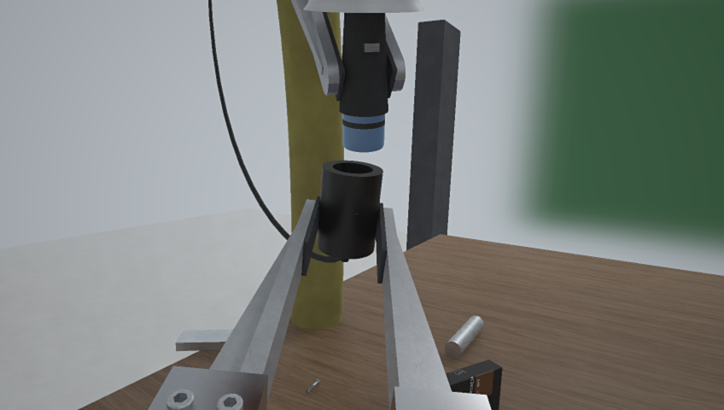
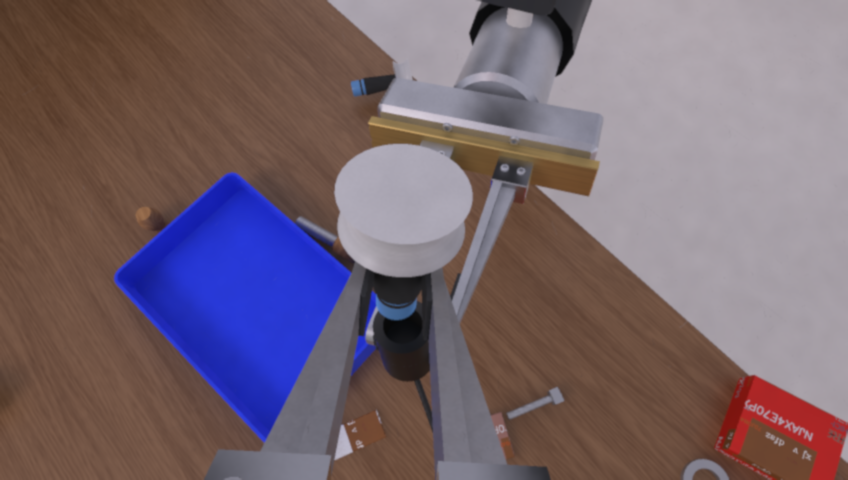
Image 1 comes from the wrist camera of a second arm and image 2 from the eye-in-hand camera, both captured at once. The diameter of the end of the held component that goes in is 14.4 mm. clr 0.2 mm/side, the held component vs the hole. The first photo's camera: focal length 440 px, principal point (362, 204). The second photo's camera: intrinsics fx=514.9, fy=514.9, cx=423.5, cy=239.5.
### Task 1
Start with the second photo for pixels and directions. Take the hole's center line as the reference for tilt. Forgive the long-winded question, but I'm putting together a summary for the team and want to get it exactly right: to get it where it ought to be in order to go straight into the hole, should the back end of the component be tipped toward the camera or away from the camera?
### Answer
Toward

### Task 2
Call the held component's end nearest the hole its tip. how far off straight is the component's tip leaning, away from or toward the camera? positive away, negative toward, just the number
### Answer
-4°

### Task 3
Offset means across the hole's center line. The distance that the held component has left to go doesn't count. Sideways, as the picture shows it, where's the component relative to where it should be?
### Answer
Too far left

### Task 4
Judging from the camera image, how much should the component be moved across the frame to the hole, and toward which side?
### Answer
0.9 mm toward the right

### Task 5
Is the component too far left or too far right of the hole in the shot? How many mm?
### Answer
Left, 0.9 mm

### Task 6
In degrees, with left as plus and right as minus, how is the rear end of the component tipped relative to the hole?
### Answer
-8°

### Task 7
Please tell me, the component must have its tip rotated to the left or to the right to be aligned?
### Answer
To the right.

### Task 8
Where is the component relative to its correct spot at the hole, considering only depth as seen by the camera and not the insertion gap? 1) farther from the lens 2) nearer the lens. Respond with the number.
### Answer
1
